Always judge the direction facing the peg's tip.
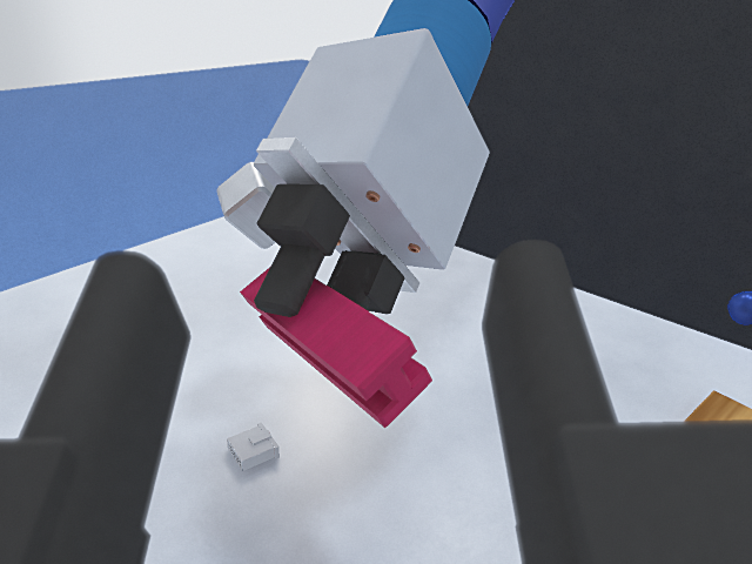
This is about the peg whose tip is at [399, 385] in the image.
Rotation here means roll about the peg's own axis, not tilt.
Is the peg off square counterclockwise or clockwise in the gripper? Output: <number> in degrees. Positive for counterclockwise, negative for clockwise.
-14

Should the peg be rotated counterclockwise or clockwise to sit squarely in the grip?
counterclockwise
